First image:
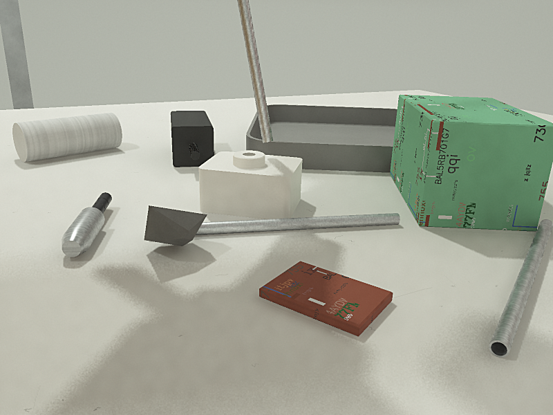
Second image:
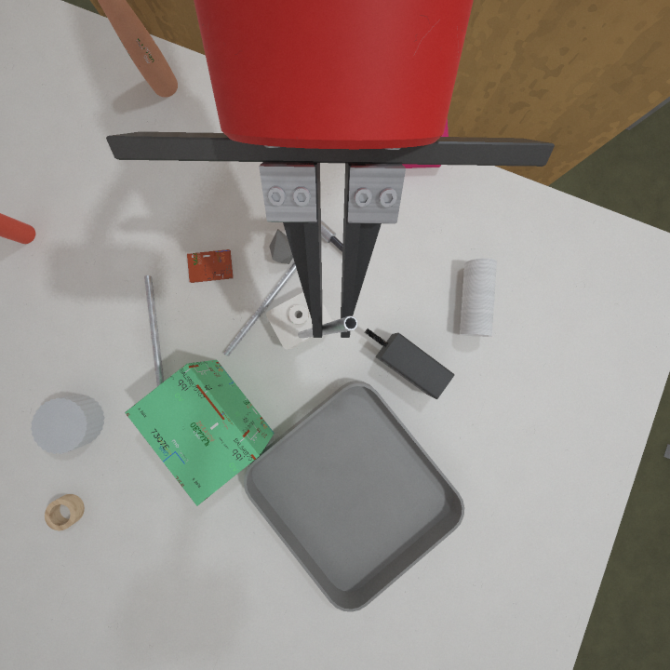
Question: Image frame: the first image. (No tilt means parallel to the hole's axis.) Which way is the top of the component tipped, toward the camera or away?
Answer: away

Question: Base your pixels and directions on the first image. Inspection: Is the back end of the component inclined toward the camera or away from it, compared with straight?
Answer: The back end is inclined 11° away from the camera.

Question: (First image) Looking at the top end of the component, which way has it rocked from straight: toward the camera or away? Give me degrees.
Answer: Away from the camera, 11°

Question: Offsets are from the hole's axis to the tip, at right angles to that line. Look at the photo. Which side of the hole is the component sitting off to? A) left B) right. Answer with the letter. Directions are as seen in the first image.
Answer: B

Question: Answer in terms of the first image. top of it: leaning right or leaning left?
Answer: left

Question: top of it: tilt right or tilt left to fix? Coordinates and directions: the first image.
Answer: right

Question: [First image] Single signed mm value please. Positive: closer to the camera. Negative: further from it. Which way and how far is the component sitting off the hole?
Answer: -15
